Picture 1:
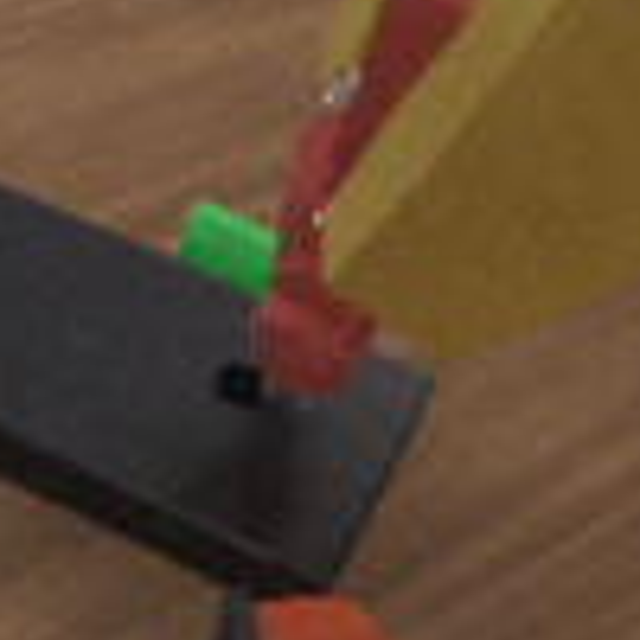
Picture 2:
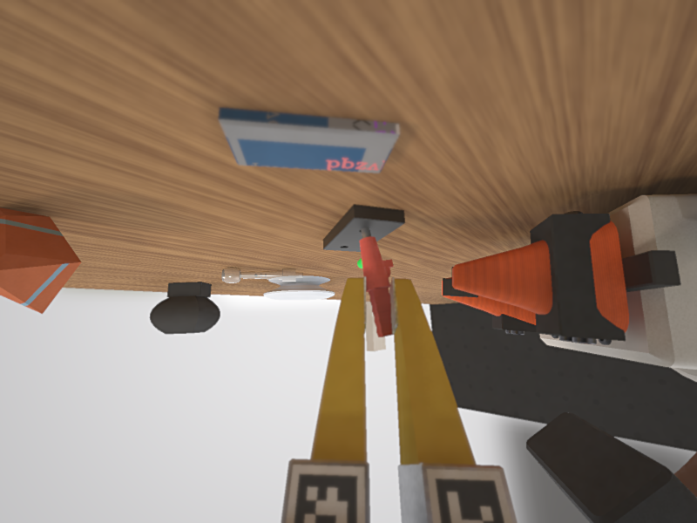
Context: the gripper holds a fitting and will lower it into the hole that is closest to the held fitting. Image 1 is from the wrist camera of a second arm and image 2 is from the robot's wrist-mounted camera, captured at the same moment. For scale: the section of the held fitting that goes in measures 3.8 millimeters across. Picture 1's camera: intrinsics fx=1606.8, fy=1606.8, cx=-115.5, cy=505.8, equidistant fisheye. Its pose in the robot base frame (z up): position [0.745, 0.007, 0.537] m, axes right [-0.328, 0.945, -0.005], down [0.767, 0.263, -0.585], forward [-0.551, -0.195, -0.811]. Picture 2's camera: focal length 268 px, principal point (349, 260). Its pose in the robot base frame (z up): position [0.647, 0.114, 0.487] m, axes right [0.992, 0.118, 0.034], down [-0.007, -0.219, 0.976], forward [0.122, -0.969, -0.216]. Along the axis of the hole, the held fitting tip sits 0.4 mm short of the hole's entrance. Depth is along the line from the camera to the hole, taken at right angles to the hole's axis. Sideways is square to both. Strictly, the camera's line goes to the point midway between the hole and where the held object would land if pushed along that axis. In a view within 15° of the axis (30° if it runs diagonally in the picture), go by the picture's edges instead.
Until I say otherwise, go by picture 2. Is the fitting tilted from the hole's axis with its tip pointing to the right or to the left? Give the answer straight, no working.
left
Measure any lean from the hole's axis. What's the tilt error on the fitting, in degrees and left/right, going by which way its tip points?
9° left
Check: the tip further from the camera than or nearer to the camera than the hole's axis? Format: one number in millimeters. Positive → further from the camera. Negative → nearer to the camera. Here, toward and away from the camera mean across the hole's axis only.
-3.4
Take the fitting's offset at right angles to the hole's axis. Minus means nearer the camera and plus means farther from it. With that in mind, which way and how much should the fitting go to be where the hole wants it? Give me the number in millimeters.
+3.4 mm
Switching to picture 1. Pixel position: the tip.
(289, 391)
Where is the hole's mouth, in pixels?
(242, 385)
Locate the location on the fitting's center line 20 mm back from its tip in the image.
(353, 226)
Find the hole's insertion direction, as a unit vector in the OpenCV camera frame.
[0.01, 0.58, 0.81]
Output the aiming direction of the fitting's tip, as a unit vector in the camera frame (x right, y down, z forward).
[0.01, 0.45, 0.89]
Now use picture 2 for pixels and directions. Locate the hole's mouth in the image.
(364, 230)
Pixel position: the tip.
(365, 229)
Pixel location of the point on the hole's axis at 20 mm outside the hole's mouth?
(366, 277)
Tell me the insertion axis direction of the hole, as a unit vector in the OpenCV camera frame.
[-0.03, -0.98, 0.22]
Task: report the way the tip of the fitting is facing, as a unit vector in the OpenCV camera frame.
[-0.19, -0.95, 0.24]
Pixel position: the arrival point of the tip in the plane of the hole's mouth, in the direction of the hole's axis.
(365, 228)
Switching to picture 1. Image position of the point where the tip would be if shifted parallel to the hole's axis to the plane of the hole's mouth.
(288, 395)
